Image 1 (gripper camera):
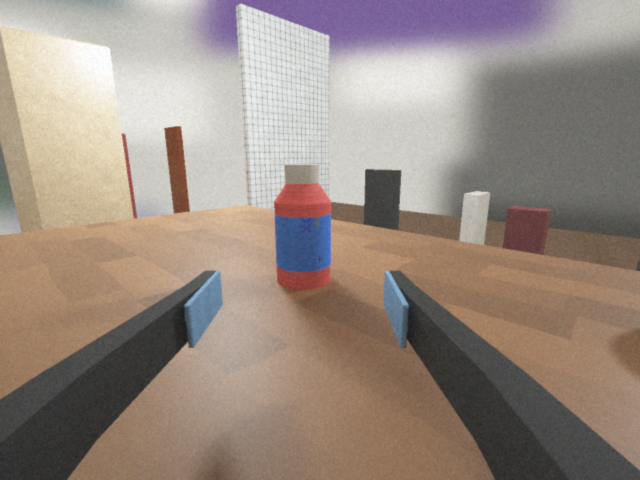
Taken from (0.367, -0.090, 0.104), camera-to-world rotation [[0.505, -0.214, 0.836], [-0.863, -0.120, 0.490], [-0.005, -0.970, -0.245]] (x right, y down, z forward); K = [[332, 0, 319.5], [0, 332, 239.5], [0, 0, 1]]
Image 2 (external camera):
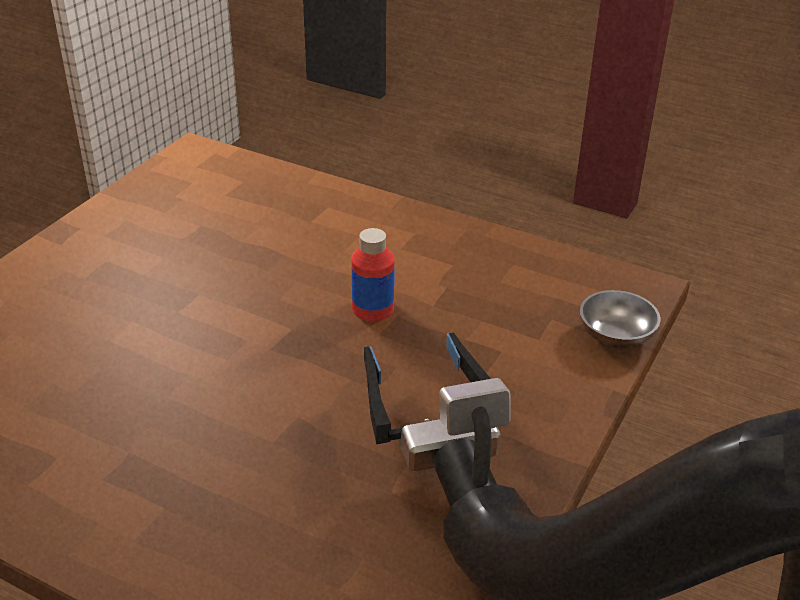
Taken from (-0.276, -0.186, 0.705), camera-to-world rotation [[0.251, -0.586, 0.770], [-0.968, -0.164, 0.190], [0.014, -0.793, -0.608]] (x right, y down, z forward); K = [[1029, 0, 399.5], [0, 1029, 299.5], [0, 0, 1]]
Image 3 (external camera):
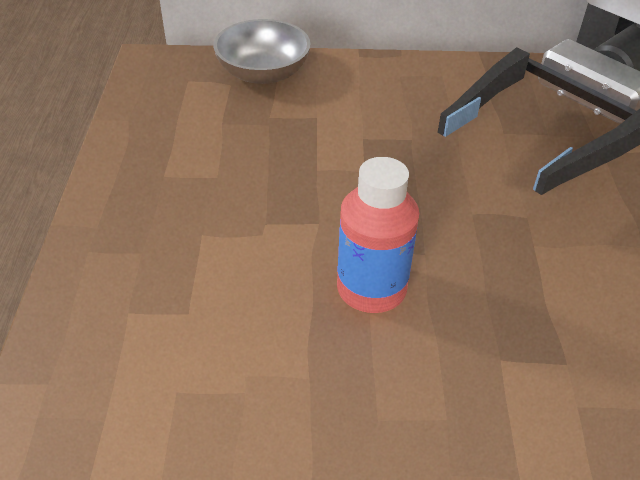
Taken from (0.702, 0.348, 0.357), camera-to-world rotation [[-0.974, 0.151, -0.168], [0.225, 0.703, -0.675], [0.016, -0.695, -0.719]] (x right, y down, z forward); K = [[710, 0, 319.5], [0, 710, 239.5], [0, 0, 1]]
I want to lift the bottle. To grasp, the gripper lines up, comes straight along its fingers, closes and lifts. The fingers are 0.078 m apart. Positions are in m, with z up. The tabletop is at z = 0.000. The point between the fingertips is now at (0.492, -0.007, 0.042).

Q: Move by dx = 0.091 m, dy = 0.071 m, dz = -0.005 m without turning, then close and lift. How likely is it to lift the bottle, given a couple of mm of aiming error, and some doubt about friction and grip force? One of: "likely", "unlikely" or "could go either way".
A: could go either way

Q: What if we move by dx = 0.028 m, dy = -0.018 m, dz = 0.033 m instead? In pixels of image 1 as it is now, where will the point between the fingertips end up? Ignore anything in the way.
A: (363, 214)

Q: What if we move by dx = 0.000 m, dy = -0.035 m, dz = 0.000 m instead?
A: (371, 303)

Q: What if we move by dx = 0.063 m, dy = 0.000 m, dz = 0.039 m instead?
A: (358, 194)

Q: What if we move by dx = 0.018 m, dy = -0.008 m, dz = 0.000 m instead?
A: (334, 279)
